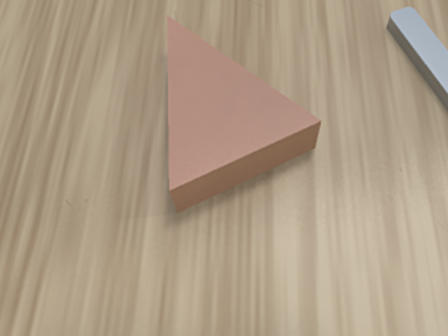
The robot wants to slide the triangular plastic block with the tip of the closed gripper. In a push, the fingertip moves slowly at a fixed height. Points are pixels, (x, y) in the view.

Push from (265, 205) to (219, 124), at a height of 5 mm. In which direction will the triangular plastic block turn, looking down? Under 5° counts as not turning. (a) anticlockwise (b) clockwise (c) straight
c
